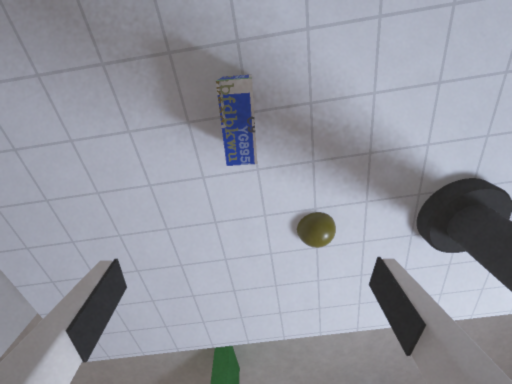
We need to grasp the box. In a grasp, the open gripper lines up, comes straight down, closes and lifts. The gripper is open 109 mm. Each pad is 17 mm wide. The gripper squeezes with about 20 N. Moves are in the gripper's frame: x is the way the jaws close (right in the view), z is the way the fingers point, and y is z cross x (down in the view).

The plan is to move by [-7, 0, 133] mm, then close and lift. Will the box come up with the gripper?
No

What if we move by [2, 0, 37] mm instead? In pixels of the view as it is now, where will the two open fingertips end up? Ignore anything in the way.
[155, 223] and [346, 222]

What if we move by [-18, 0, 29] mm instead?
[113, 232] and [316, 231]

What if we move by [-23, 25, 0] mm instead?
[87, 312] and [313, 309]

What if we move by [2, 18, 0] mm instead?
[136, 301] and [367, 298]

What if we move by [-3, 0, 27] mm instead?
[139, 233] and [343, 232]

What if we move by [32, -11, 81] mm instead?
[217, 173] and [370, 173]

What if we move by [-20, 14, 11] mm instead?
[99, 276] and [317, 274]

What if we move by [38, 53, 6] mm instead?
[220, 334] and [412, 330]
